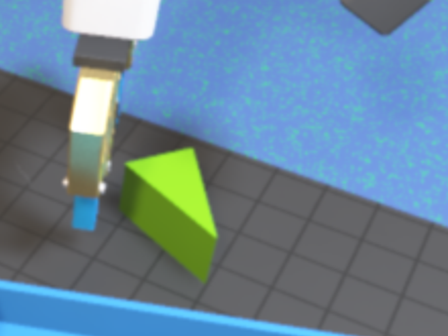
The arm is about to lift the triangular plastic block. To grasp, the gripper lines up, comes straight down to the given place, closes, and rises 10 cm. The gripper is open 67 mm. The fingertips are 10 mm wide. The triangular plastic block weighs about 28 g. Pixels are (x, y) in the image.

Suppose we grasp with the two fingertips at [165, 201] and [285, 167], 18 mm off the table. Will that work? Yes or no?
No
